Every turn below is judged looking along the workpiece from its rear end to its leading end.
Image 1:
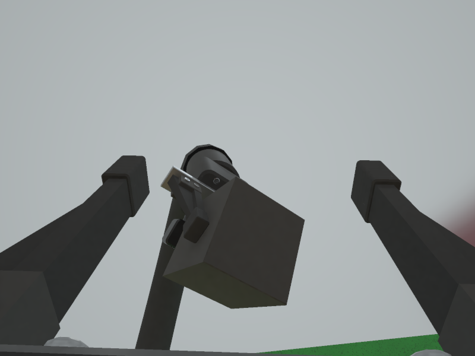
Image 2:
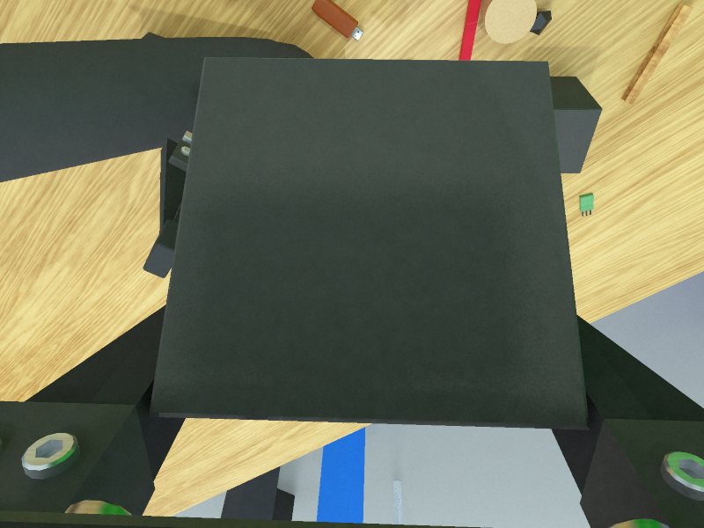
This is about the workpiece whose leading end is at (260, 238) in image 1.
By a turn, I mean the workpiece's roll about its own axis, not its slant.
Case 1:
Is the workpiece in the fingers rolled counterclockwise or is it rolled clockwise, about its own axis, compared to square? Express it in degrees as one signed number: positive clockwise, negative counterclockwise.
0
